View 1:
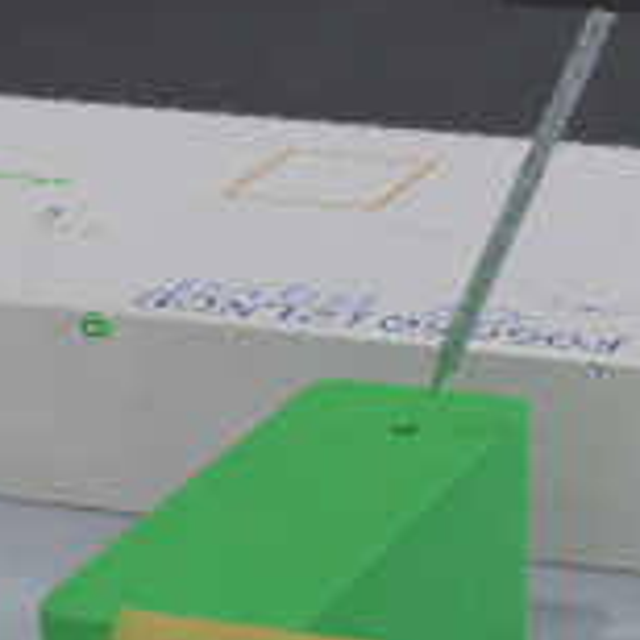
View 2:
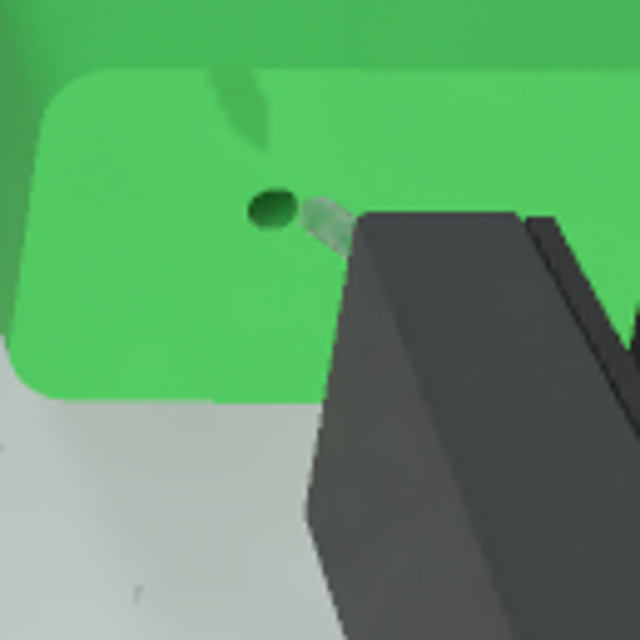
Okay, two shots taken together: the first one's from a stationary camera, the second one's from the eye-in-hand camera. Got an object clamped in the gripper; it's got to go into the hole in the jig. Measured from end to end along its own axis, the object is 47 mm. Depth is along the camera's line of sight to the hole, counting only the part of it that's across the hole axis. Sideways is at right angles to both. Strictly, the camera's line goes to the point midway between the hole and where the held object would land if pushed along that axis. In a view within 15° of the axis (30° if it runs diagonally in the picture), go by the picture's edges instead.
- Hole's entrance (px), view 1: (403, 429)
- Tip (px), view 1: (431, 393)
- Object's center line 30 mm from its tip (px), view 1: (579, 66)
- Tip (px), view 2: (302, 205)
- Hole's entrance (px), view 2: (273, 209)
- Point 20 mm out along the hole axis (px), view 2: (387, 462)
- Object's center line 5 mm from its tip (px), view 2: (333, 225)
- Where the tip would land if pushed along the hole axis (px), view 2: (284, 166)
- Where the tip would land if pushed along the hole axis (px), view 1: (431, 433)

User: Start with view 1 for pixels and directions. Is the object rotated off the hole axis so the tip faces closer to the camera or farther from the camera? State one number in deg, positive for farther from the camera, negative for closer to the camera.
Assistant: +7

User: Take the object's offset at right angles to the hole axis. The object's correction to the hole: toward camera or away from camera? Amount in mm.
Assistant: Away from camera, 1.0 mm.

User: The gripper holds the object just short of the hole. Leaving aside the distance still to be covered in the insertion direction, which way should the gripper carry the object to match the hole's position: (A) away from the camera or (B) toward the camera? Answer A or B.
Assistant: A

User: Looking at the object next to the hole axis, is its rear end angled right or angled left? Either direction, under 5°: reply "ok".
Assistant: Right

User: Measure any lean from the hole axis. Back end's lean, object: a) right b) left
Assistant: a

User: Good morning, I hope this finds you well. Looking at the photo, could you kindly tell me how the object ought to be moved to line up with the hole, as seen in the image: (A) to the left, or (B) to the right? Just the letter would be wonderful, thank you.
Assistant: A

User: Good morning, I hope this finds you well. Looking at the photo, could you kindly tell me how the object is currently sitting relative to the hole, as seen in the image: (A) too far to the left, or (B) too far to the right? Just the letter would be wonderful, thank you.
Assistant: B

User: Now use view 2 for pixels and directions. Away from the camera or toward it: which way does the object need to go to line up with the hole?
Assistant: away

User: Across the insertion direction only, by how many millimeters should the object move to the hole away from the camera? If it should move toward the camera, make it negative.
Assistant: +2.1 mm

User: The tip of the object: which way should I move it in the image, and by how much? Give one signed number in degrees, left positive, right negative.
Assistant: -10°

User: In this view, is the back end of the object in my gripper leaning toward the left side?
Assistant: No
